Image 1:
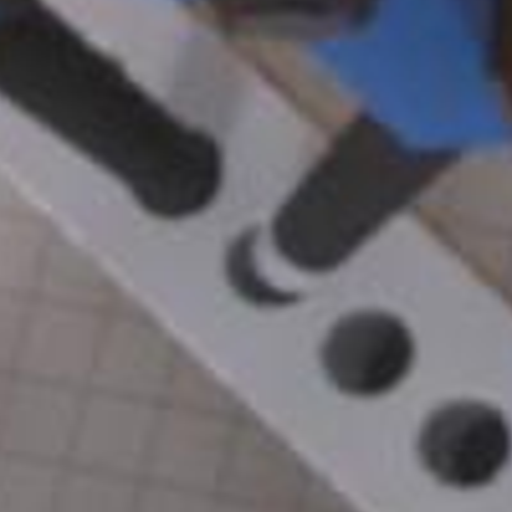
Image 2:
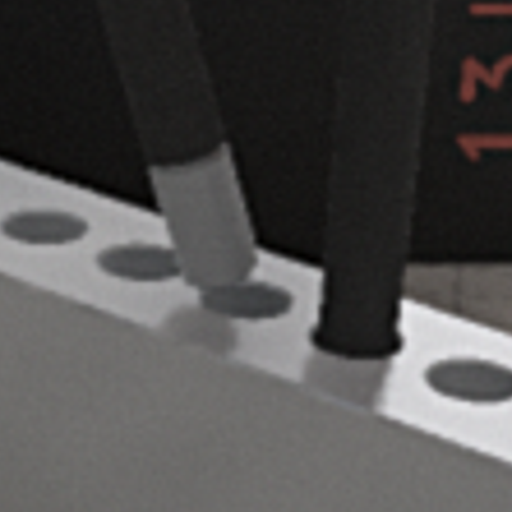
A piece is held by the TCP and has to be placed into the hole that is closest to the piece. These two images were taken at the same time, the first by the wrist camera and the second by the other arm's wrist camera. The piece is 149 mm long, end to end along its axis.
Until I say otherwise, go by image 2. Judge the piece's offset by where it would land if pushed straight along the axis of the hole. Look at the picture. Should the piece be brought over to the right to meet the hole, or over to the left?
right

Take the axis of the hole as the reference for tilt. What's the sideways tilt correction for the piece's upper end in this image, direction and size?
Right, 18°

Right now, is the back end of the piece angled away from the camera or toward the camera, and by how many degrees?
Toward the camera, 3 degrees

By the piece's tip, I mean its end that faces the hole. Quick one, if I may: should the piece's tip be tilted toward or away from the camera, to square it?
Toward
